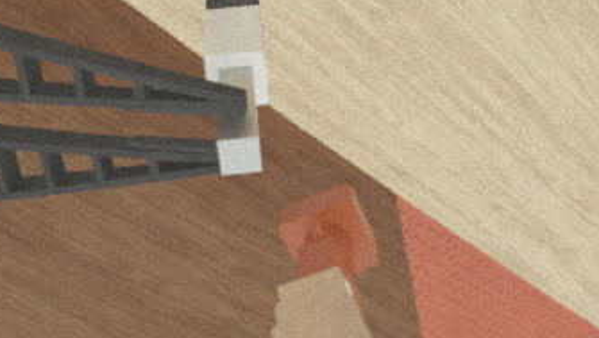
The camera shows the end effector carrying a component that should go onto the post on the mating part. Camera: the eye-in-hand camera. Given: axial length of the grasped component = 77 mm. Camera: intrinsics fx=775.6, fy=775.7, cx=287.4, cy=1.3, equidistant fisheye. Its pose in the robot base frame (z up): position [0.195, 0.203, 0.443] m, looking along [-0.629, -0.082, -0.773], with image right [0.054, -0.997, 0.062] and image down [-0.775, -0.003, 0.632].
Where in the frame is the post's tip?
x=239, y=156
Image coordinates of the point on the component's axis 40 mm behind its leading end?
x=329, y=315
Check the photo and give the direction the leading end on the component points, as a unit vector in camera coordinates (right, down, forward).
[0.05, -0.17, 0.98]
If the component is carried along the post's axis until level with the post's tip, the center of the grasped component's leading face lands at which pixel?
x=327, y=220
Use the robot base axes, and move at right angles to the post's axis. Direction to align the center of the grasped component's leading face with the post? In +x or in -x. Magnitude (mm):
+x, 18 mm
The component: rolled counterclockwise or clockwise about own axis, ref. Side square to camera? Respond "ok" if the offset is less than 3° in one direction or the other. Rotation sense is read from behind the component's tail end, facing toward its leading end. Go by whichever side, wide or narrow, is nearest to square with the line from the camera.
Counterclockwise
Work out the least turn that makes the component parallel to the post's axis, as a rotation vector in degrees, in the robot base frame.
[7, -11, -2]
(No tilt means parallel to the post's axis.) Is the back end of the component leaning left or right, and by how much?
Left, 6°
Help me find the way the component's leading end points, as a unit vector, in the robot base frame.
[-0.48, -0.13, -0.87]
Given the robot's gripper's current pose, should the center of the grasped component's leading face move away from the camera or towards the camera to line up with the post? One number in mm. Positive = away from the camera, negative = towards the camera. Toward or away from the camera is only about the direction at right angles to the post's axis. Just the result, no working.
-22
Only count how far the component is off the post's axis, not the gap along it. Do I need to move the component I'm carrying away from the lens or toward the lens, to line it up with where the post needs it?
I need to move it toward the lens.
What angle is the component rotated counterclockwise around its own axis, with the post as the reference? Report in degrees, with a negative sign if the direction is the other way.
+18
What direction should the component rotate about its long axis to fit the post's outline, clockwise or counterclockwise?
Clockwise
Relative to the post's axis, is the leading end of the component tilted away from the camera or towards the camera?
Away
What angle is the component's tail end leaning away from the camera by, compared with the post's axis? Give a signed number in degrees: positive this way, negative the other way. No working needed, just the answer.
-12
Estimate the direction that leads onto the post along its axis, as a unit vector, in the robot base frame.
[-0.31, 0.00, -0.95]
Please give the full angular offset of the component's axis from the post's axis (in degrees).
13°
